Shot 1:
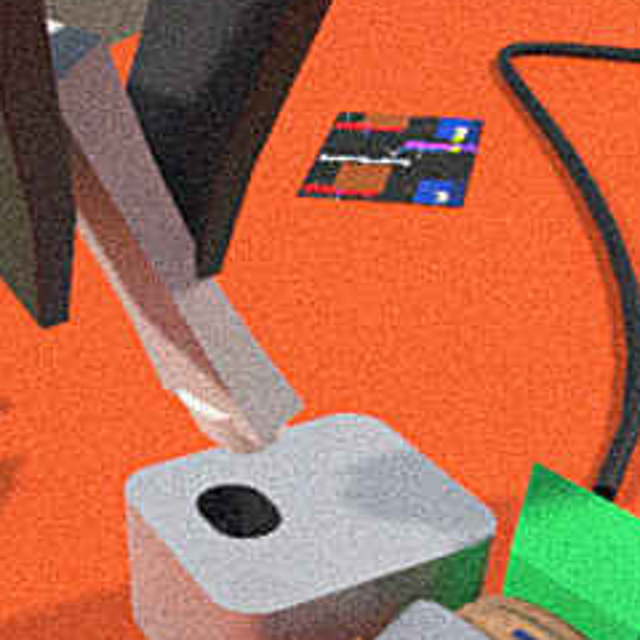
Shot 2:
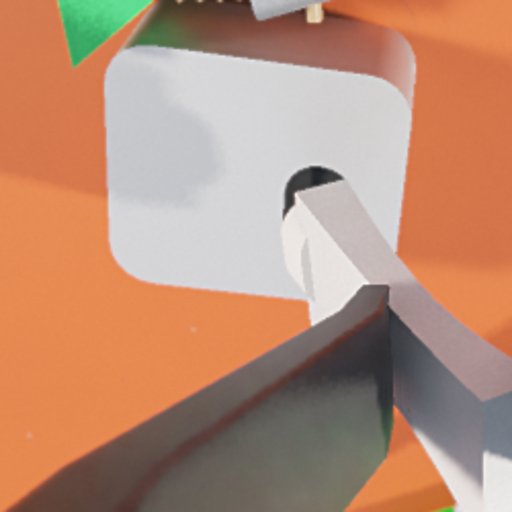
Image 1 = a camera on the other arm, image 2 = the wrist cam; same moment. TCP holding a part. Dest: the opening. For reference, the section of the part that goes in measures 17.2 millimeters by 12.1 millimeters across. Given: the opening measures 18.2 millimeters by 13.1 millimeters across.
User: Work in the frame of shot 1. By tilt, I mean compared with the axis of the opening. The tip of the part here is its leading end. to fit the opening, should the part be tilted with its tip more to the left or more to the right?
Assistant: left
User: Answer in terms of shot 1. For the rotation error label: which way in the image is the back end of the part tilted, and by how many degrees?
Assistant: Left, 24°
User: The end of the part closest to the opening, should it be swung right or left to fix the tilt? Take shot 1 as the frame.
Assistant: It should be swung left.
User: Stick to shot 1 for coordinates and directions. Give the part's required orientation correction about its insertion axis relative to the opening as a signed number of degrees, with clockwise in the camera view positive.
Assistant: 10°
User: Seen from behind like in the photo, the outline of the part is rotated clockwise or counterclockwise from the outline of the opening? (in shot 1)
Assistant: counterclockwise
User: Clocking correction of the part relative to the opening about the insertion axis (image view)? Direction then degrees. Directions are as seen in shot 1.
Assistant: CW 10 deg
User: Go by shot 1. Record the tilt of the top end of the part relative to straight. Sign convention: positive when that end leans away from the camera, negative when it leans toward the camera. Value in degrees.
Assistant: -16°
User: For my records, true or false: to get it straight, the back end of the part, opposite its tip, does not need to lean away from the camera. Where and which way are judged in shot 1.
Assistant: False
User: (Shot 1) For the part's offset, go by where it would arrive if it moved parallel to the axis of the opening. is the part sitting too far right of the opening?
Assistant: yes
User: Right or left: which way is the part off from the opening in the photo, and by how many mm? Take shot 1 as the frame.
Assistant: Right, 1.3 mm
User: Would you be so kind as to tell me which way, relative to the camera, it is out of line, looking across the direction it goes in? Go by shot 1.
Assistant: Toward the camera
